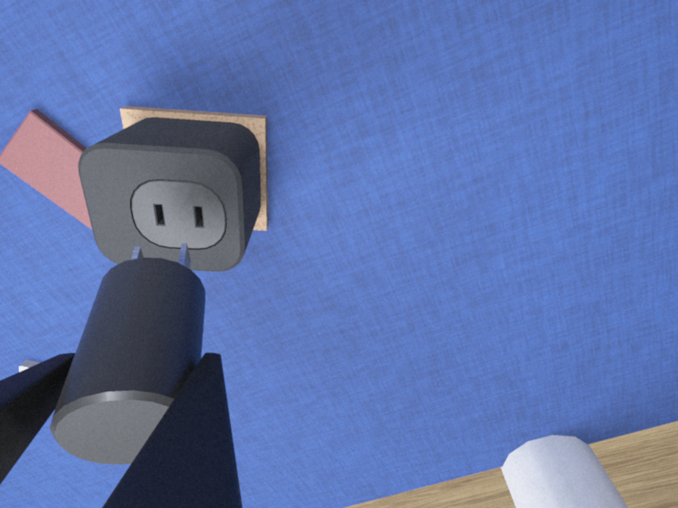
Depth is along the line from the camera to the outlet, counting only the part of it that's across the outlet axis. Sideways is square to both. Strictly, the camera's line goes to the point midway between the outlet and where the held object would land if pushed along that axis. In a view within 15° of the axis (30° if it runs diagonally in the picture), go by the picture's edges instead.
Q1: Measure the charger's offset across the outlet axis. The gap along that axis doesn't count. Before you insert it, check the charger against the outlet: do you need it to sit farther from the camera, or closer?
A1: Closer
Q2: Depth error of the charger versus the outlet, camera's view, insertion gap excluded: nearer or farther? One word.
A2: farther
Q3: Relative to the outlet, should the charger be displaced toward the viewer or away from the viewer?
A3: Toward the viewer
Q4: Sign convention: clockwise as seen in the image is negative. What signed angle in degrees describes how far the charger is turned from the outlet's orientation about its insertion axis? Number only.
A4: 3
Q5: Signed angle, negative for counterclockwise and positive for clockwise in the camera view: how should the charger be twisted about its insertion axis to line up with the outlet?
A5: 3°
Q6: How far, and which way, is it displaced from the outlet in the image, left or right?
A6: 2.8 mm right
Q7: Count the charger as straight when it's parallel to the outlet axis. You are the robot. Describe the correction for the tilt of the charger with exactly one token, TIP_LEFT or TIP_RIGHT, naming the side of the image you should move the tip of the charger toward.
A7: TIP_RIGHT
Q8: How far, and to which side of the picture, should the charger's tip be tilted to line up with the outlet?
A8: 14° to the right
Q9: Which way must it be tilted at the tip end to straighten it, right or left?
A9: right
